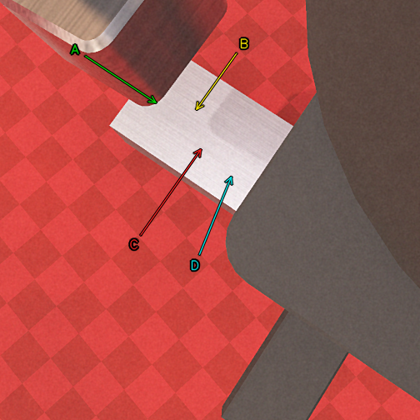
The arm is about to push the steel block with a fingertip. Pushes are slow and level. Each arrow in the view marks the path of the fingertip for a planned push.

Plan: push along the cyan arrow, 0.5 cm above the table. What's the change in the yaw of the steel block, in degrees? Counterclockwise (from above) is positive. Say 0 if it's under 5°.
26
